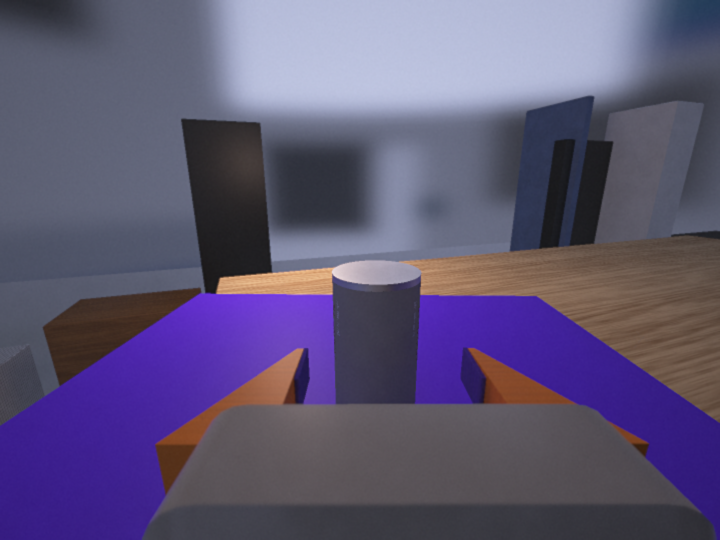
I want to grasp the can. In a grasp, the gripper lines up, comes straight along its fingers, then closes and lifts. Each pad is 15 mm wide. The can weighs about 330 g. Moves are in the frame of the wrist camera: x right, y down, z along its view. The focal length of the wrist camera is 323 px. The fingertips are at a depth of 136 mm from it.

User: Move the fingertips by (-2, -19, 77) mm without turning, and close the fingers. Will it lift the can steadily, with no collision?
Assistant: No.
